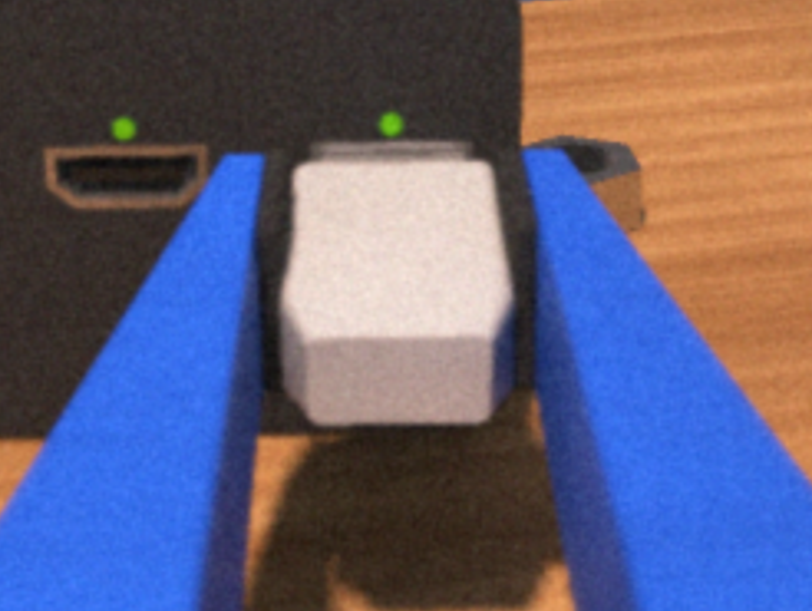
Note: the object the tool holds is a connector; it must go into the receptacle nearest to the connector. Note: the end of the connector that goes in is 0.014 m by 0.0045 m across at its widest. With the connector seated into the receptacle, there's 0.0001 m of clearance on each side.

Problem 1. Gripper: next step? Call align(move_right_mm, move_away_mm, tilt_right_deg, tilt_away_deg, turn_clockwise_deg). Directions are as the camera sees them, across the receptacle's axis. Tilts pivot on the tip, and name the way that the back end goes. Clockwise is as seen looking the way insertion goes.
align(-0.1, 0.0, 0, 0, 0)
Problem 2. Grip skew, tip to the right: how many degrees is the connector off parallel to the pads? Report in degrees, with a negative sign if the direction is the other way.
0
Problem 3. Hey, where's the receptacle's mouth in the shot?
x=391, y=172
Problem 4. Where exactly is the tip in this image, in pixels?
x=392, y=173
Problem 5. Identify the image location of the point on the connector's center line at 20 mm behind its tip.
x=395, y=256
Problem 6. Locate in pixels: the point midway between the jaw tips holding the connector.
x=393, y=224
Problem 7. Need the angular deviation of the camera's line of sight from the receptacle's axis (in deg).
22
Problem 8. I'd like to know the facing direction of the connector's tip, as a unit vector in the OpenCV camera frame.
[0.01, -0.36, 0.93]
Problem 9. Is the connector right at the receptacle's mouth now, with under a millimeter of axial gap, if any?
yes
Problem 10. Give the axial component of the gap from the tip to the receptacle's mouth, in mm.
0.2
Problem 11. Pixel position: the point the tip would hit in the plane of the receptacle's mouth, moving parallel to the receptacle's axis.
x=392, y=172
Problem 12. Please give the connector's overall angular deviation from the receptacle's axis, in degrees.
0
